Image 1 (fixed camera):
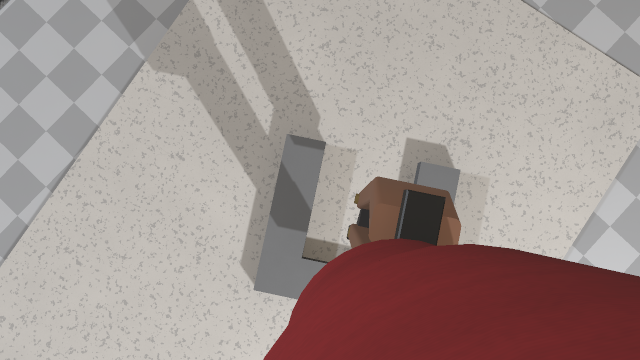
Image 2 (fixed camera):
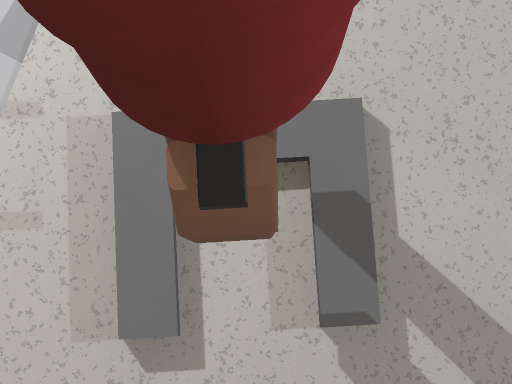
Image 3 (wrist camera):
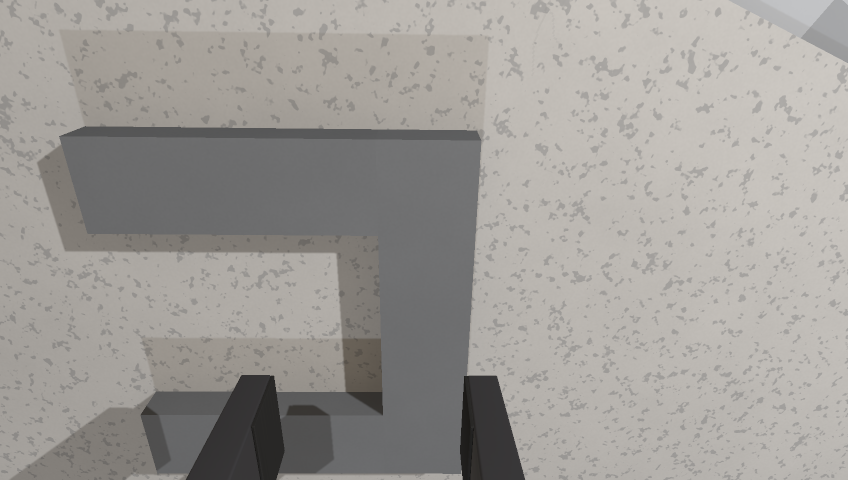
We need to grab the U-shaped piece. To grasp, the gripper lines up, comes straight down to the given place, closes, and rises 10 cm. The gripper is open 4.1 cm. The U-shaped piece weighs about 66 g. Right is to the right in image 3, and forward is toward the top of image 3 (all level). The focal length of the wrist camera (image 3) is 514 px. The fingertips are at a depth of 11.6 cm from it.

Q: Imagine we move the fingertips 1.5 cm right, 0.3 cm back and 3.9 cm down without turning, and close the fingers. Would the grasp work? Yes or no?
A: Yes

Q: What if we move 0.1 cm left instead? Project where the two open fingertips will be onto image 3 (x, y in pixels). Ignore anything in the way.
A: (276, 414) and (458, 414)

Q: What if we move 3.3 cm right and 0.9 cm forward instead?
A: (424, 383) and (611, 383)
